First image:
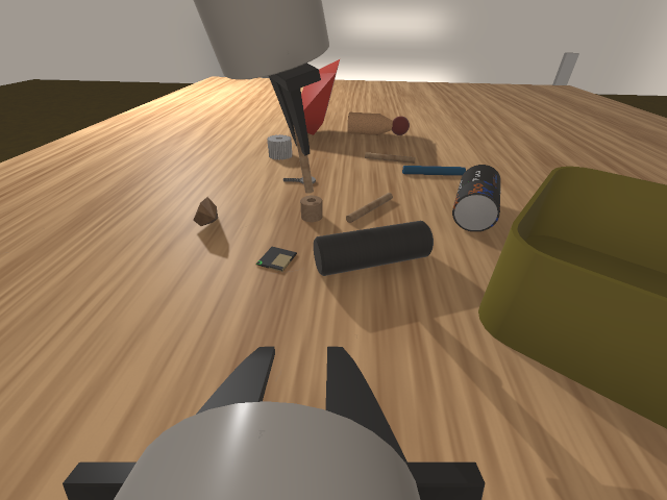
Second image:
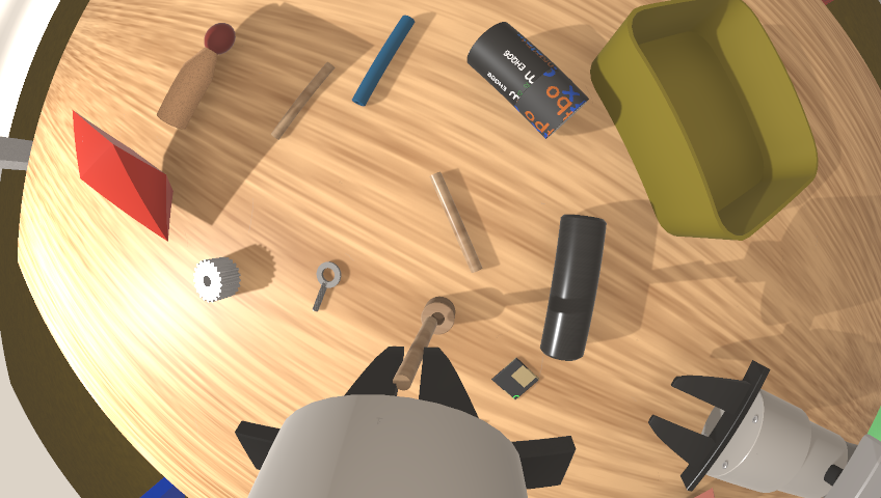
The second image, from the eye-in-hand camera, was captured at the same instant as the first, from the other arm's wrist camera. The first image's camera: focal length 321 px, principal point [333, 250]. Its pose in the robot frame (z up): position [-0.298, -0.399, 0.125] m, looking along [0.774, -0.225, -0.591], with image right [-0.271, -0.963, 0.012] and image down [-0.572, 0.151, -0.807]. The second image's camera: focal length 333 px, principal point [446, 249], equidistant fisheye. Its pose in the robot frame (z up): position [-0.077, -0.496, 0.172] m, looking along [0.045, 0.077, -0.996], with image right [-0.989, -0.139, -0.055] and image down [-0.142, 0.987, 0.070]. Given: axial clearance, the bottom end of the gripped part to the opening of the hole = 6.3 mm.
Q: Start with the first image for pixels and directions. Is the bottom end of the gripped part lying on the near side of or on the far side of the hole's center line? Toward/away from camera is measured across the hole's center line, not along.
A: Far side
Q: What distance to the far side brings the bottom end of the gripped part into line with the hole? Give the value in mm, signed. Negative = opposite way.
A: -2.7
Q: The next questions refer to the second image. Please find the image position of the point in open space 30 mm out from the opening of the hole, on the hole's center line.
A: [432, 337]
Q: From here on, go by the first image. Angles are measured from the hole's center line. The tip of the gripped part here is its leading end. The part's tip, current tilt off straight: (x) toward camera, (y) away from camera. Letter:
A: x
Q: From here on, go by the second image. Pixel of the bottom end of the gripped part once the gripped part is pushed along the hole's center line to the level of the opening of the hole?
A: [432, 319]
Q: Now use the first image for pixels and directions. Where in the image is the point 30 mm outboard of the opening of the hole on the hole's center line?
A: [310, 164]
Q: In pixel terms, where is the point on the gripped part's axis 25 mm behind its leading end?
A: [304, 161]
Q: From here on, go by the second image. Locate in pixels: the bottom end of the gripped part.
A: [430, 322]
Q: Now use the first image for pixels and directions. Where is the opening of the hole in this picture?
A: [311, 200]
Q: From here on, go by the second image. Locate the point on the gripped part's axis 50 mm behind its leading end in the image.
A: [406, 372]
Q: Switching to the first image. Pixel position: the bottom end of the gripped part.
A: [309, 191]
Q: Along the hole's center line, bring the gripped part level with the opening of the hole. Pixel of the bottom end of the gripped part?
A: [309, 198]
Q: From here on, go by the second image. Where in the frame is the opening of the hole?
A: [437, 318]
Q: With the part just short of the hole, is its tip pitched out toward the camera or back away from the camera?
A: Out toward the camera
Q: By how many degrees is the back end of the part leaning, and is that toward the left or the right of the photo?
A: 2.7°, toward the left.
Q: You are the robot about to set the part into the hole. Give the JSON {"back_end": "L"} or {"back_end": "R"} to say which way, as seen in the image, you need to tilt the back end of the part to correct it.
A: {"back_end": "R"}
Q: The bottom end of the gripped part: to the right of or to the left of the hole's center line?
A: Left
